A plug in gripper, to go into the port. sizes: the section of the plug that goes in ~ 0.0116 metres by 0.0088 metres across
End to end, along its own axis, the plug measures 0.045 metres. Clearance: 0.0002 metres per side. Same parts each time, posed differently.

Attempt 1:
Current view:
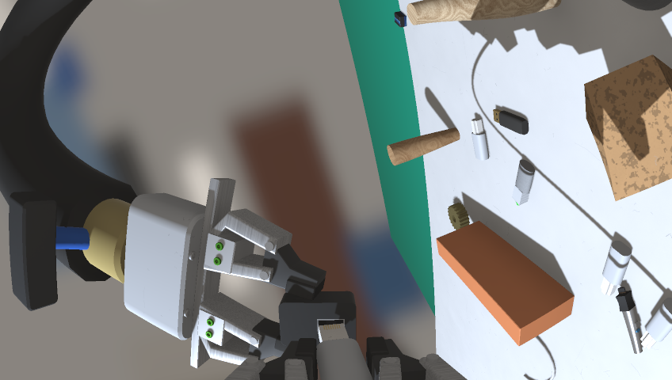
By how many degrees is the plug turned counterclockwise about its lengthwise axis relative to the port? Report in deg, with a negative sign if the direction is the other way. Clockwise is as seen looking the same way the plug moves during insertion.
0.0
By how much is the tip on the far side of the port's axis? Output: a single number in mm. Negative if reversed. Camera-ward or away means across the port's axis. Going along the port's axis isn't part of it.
0.0
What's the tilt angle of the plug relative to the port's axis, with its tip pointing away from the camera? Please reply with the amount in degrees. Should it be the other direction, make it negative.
-9.7
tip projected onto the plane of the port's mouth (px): [331, 326]

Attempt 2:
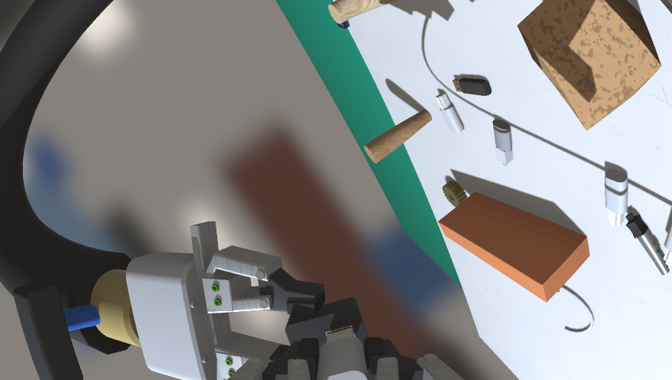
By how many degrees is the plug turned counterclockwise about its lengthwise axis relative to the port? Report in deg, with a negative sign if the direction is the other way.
0.0
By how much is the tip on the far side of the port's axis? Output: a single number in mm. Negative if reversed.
0.0
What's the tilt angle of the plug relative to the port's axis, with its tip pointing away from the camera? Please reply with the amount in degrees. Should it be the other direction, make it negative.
0.2
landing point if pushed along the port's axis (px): [341, 335]

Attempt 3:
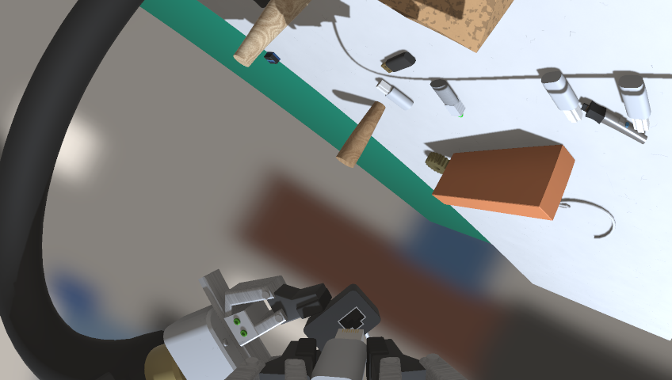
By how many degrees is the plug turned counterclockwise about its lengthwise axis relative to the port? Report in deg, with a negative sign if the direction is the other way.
-39.9
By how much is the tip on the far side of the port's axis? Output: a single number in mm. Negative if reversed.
2.0
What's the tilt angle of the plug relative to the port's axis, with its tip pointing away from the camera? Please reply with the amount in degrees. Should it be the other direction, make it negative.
-6.6
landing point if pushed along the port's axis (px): [351, 323]

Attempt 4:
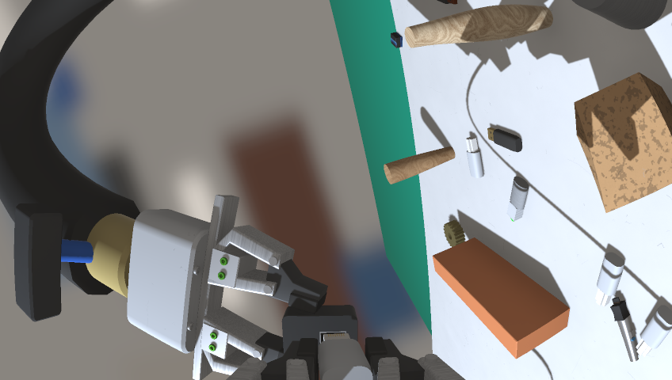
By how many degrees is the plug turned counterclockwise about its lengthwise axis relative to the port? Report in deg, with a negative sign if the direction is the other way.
0.0
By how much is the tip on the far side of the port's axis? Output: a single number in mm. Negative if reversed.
-1.7
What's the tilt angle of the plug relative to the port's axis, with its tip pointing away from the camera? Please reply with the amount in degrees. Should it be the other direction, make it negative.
4.2
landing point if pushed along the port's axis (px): [335, 335]

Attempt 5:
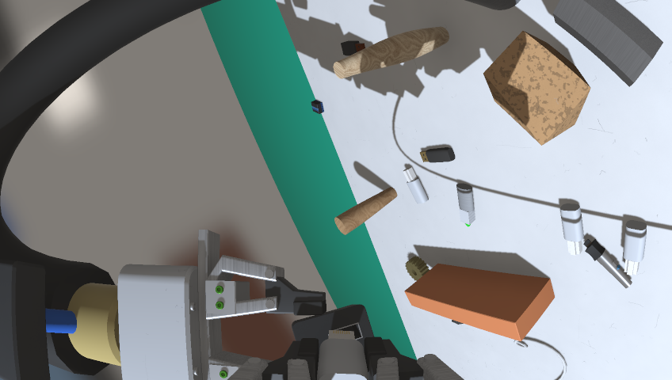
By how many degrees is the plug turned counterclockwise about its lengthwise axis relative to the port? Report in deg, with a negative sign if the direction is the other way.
-18.6
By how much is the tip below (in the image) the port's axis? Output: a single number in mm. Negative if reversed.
1.1
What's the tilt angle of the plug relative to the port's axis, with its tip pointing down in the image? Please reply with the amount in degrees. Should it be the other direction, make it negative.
-18.8
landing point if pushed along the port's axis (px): [340, 336]
